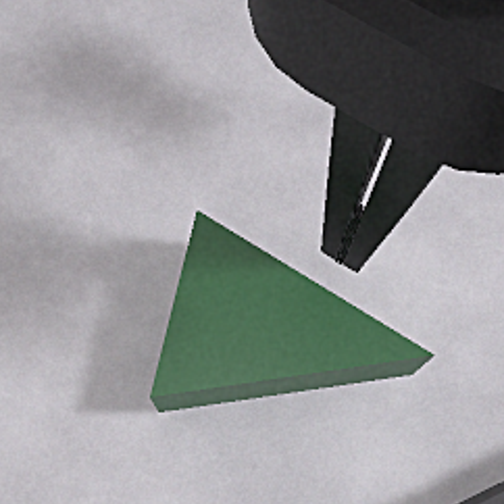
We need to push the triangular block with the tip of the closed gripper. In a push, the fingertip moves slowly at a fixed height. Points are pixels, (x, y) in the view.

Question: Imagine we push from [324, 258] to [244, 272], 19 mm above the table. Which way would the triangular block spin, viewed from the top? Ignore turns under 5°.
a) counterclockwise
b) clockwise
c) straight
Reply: a
